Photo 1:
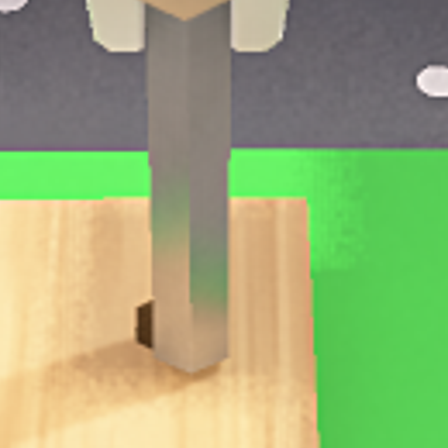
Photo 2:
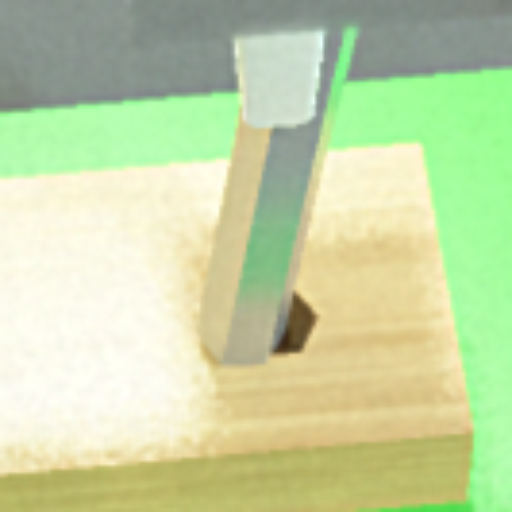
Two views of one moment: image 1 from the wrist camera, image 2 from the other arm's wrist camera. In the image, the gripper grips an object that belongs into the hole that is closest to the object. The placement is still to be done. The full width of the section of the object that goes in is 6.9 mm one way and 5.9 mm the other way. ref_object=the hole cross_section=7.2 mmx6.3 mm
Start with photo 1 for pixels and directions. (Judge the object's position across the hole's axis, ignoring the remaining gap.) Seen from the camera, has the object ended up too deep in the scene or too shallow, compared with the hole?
Too shallow

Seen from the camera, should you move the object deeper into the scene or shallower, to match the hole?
Deeper

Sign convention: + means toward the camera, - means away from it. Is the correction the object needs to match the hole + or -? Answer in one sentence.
The correction is -.

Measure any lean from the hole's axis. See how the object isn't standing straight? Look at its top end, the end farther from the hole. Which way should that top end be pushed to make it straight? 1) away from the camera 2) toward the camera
2

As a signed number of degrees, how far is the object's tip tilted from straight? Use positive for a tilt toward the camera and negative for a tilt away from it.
+8°

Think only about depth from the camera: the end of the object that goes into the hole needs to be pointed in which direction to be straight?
Away from the camera

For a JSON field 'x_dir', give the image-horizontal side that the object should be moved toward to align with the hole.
left

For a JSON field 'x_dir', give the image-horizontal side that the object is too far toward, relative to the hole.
right

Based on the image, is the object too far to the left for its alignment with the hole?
No
